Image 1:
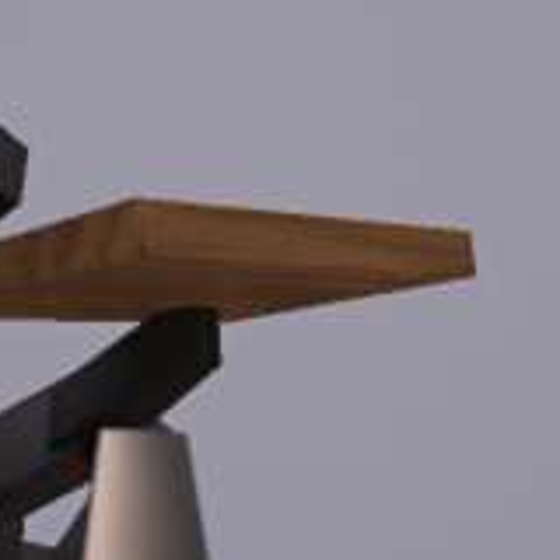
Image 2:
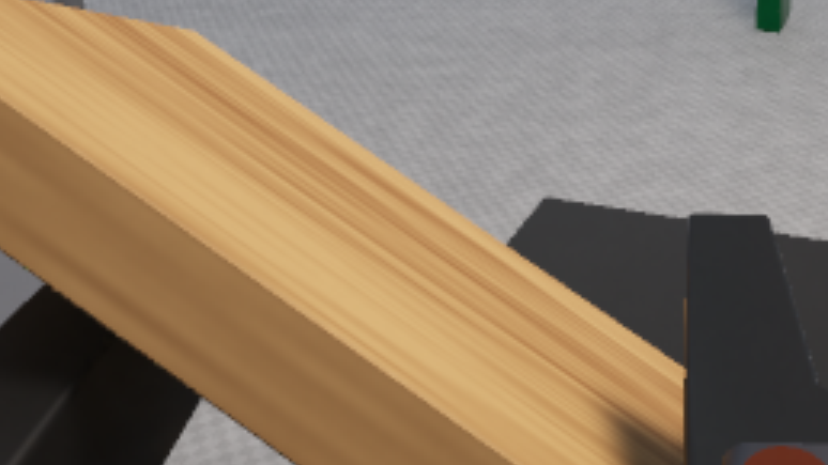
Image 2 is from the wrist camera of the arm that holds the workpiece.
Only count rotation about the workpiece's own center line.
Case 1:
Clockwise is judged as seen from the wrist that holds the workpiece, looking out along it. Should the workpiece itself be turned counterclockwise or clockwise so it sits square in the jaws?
counterclockwise
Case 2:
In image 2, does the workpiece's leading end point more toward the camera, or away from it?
away
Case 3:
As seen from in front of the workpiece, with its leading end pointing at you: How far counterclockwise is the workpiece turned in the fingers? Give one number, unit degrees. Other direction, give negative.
32
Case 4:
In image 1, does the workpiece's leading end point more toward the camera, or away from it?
toward
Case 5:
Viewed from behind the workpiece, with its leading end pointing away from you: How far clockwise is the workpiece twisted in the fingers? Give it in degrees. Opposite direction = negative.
32
